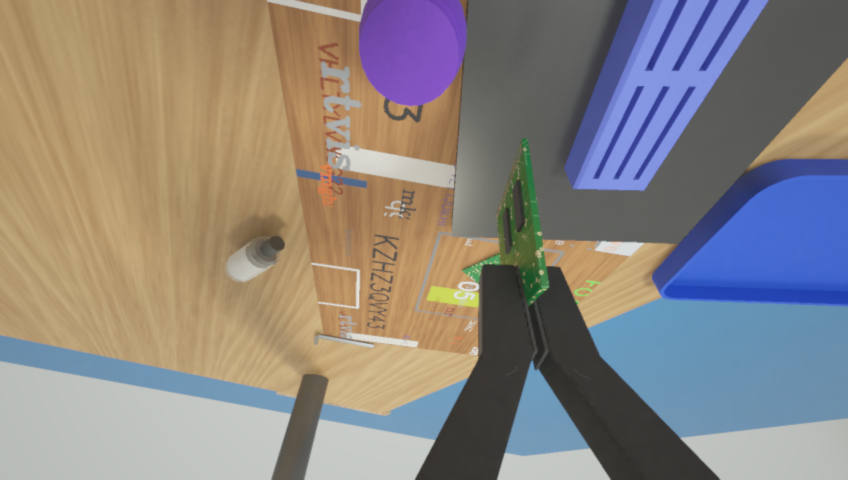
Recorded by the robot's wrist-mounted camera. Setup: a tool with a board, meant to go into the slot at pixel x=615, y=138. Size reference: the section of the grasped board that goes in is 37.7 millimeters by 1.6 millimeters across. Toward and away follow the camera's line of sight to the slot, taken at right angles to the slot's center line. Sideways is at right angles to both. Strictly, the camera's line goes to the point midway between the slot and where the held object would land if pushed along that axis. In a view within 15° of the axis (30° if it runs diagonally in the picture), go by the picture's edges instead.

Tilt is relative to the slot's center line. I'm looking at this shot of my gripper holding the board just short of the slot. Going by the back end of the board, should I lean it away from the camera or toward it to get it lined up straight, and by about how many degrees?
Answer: Toward the camera, 12°

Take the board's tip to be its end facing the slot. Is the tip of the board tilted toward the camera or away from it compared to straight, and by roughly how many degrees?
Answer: Toward the camera, 12°

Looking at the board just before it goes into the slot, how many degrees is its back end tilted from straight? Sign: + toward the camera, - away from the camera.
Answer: -12°

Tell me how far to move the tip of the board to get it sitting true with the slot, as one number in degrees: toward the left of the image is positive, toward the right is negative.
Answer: 8°

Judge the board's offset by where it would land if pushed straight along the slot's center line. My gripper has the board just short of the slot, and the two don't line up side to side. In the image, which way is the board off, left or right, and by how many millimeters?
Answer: Left, 35.8 mm

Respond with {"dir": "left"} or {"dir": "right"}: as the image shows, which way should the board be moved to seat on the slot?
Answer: {"dir": "right"}
